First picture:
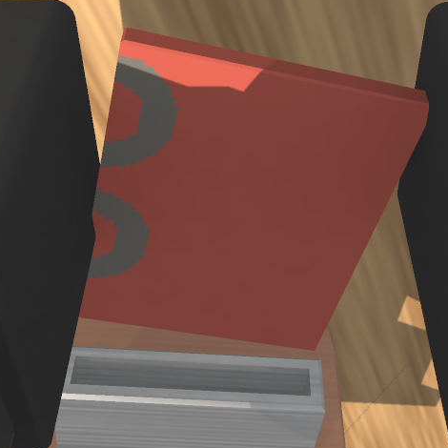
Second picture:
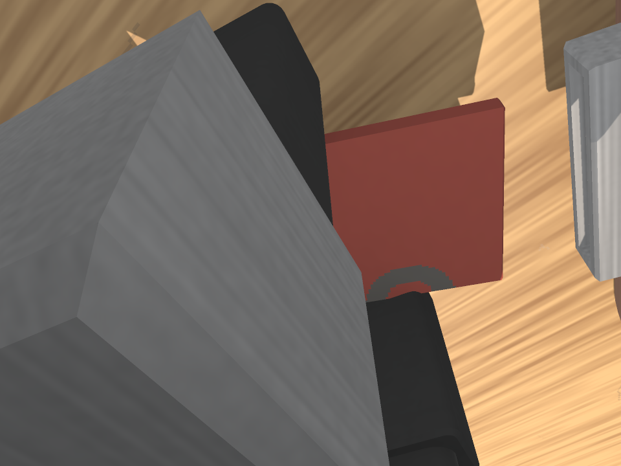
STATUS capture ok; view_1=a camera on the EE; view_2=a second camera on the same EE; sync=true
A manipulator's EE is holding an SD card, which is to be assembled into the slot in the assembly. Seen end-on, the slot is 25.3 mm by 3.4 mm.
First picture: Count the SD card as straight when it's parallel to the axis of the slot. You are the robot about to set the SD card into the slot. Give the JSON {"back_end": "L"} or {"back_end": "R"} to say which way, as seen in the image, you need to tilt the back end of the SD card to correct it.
{"back_end": "L"}
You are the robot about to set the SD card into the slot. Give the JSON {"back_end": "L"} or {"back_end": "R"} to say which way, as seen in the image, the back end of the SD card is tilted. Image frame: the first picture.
{"back_end": "R"}
